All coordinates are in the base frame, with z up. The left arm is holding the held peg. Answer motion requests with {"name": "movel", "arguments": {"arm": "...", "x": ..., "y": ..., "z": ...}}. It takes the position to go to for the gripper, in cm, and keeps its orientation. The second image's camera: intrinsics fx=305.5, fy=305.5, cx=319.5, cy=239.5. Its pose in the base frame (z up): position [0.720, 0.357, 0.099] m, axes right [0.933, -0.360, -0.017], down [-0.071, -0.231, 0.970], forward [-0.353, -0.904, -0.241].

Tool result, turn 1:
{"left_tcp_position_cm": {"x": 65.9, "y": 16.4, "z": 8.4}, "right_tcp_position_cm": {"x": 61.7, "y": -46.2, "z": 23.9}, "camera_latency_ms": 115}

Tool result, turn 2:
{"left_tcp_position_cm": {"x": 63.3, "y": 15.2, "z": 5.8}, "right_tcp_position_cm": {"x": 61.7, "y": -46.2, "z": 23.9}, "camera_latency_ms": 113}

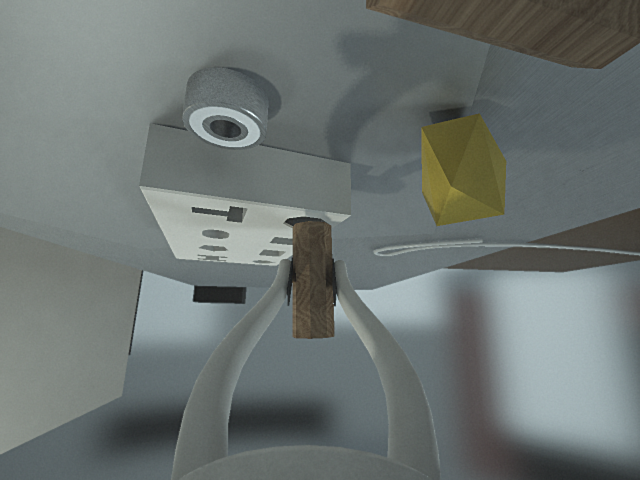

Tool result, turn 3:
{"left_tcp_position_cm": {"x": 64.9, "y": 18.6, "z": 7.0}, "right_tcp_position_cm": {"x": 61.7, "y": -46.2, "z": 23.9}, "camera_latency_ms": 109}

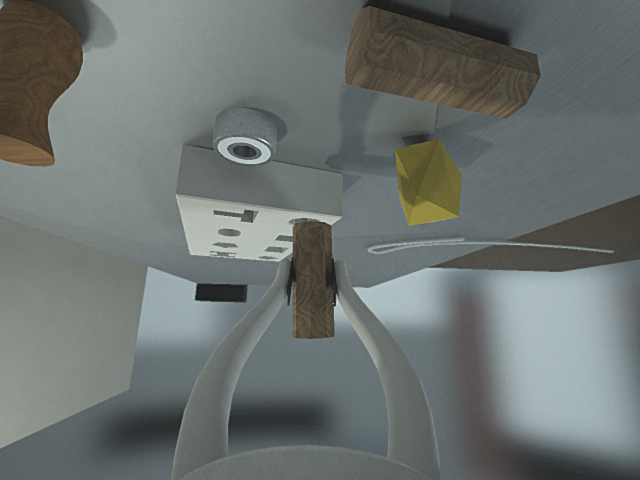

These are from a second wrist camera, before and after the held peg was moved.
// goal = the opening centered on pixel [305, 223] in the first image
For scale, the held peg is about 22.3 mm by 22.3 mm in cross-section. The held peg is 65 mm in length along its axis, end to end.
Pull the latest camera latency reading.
109 ms
